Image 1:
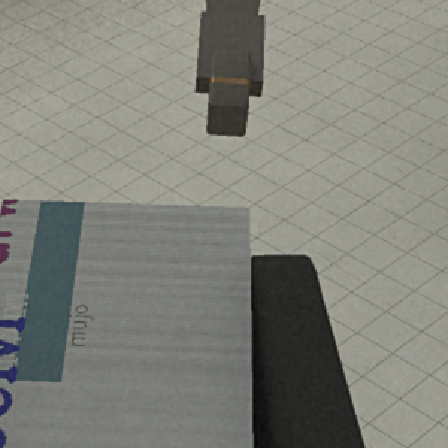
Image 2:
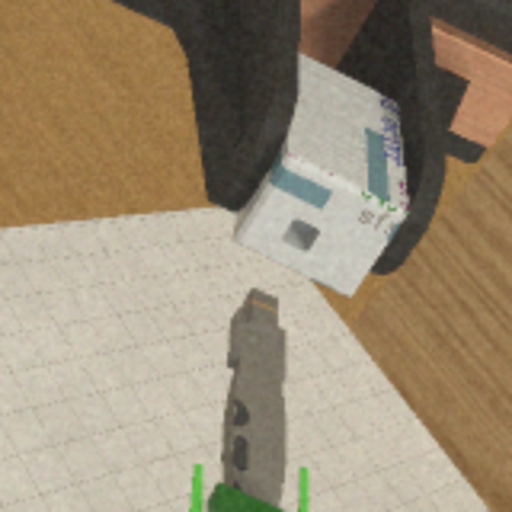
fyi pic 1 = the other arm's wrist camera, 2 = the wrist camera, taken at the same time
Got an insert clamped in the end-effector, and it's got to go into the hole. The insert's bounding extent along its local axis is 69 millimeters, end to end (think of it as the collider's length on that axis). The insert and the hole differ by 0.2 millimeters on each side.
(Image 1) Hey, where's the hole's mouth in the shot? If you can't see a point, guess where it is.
(149, 296)
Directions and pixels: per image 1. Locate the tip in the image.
(227, 121)
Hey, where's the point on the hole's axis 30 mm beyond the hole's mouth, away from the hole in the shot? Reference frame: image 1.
(163, 85)
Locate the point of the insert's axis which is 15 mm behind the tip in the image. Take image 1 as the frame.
(232, 18)
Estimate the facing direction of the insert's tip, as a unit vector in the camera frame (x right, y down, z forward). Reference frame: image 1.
[-0.08, 0.80, -0.59]
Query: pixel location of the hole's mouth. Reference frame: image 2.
(300, 235)
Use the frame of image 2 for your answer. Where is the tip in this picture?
(259, 304)
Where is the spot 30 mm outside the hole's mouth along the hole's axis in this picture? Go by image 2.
(295, 379)
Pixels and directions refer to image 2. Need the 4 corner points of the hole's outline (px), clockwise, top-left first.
(294, 217), (321, 230), (306, 253), (279, 240)
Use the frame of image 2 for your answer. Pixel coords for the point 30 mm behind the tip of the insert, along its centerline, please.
(253, 460)
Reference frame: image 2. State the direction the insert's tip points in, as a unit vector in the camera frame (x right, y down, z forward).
[0.05, -0.28, 0.96]
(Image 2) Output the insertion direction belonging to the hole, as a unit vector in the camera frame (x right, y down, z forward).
[0.08, -0.38, 0.92]
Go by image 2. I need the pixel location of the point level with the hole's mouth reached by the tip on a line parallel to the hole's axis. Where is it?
(266, 206)
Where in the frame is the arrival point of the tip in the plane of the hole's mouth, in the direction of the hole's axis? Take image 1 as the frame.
(225, 283)
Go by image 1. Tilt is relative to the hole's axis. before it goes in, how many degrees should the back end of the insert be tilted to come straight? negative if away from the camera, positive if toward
-6°
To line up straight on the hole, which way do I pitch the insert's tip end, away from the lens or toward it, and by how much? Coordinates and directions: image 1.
Toward the lens, 6°
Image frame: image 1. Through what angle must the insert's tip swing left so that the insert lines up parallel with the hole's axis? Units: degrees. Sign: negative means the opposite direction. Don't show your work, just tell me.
-1
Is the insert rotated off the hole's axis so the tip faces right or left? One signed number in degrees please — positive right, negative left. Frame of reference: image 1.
-1
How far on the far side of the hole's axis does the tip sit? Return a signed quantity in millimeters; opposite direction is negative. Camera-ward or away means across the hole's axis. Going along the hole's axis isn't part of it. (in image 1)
-1.7
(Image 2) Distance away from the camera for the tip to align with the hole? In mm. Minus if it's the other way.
4.1
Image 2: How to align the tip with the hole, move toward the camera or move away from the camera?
Away
